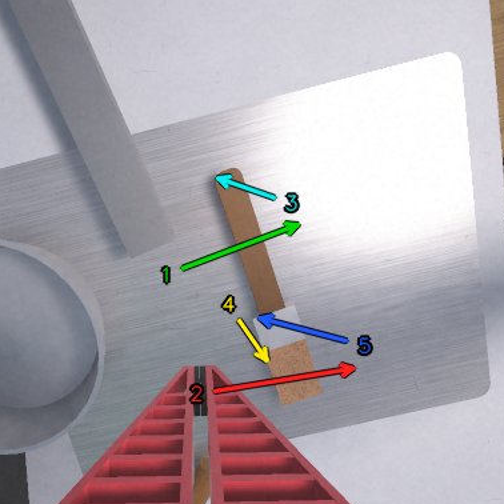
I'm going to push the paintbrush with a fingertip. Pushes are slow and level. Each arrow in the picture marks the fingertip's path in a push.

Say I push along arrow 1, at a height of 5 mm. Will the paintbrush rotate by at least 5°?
Yes.
